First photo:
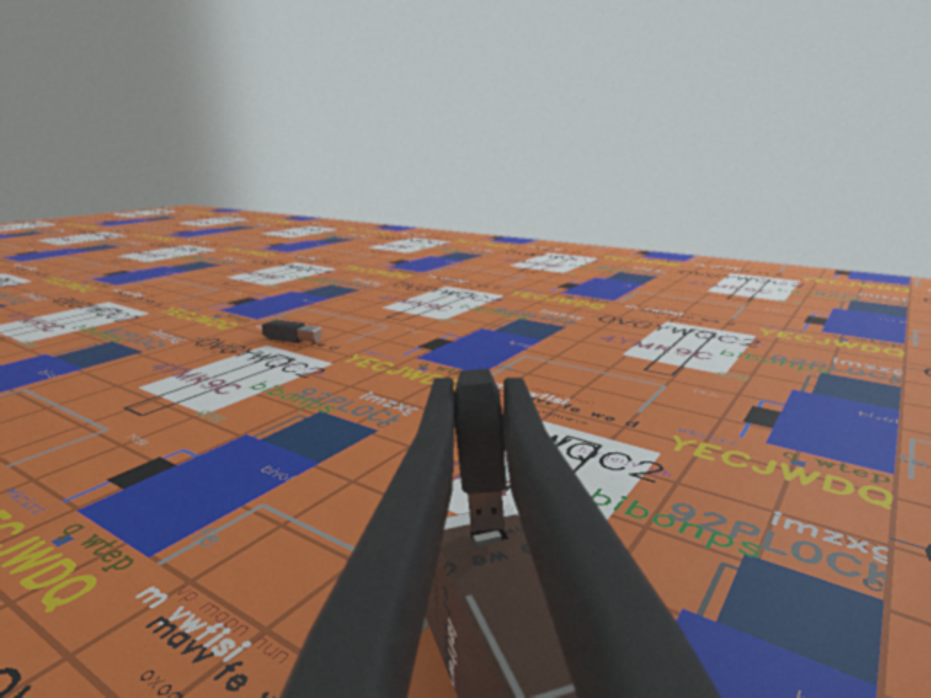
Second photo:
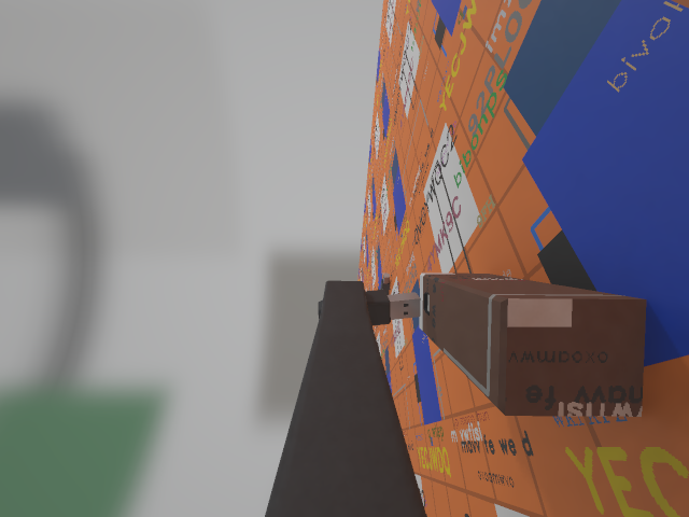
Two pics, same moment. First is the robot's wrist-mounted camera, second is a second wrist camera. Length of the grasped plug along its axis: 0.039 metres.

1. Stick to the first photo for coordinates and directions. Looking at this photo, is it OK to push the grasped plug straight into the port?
No. Tilt the grasped plug's tail end 4° to the right and 5° further from the camera, pivoting on its tip. Turn it 19° anticlockwise, as seen from its tail end. Then slide it straight in.
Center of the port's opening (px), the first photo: (487, 533)
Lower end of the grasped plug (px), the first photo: (487, 520)
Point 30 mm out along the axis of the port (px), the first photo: (488, 420)
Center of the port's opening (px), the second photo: (426, 302)
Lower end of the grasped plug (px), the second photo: (417, 302)
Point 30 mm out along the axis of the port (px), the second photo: (349, 302)
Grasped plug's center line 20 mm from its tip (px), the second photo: (366, 308)
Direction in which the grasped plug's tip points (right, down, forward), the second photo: [0.99, -0.10, 0.05]
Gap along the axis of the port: 4 mm
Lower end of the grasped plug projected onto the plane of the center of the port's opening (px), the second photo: (426, 302)
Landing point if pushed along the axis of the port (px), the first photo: (487, 533)
